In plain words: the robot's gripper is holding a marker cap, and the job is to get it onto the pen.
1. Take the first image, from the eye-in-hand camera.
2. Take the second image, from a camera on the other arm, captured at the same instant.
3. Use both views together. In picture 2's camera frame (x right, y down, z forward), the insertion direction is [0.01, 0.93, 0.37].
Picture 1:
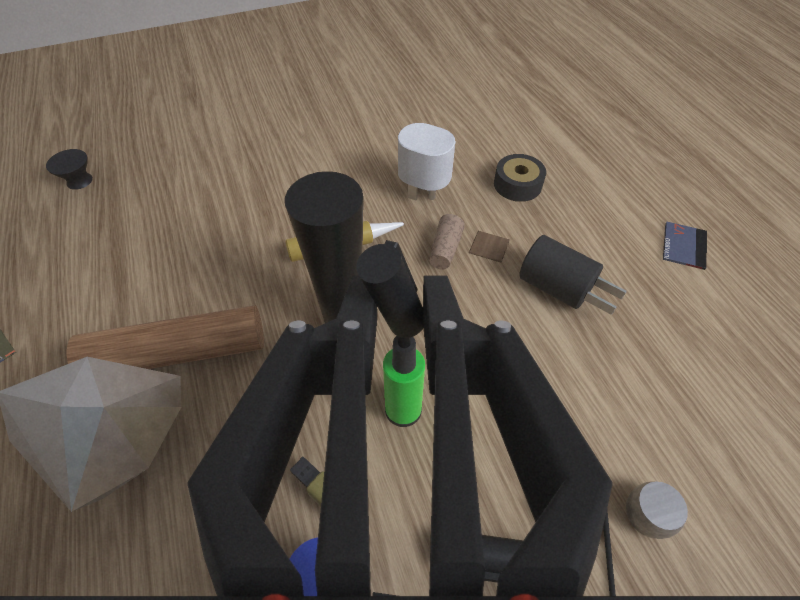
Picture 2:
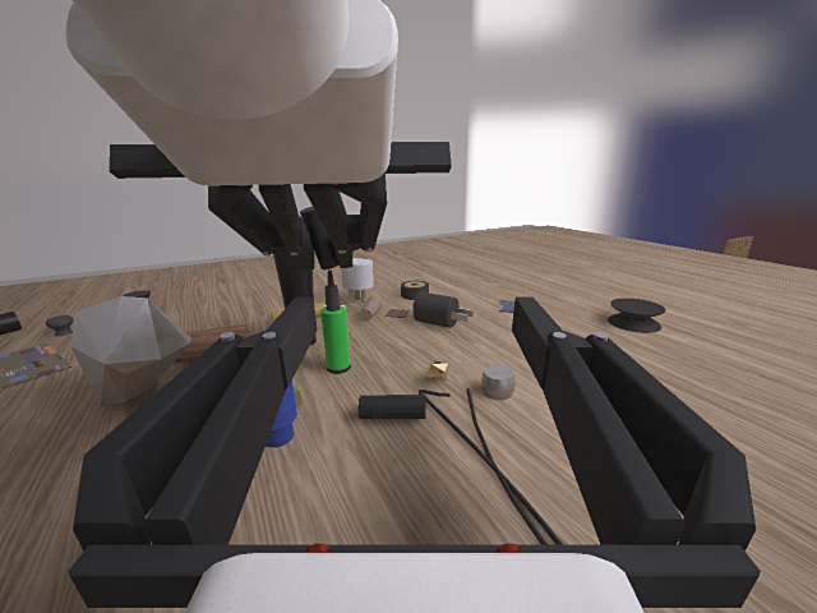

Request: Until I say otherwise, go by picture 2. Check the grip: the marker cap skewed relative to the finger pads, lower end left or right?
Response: right
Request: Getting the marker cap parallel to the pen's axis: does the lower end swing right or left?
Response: left
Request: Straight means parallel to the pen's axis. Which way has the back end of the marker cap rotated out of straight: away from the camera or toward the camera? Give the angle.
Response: Toward the camera, 5°
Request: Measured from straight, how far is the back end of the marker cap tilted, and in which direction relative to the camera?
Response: 5°, toward the camera
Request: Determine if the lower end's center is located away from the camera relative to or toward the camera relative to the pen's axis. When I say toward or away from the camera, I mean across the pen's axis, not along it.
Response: away
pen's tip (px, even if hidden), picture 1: (404,327)
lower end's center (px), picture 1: (407,320)
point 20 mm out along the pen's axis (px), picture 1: (404,295)
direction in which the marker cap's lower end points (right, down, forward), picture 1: [0.24, 0.47, 0.85]
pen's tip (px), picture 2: (329,270)
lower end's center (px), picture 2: (331,265)
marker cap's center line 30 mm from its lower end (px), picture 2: (315,223)
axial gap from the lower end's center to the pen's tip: 3 mm
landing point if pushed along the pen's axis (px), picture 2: (331,270)
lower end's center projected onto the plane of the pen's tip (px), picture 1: (407,325)
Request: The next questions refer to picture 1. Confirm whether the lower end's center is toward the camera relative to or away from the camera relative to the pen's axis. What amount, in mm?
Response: away, 1 mm
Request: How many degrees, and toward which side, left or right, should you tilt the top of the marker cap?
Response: 13 degrees, right
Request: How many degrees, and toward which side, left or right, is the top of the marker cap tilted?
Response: 13 degrees, left
